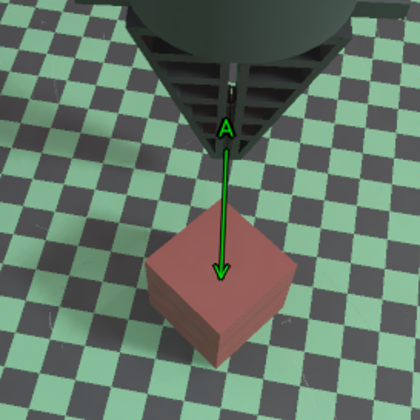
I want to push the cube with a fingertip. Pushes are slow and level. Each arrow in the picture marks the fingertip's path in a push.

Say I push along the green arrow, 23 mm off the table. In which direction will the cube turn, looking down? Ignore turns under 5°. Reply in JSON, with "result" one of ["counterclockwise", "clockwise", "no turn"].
{"result": "no turn"}
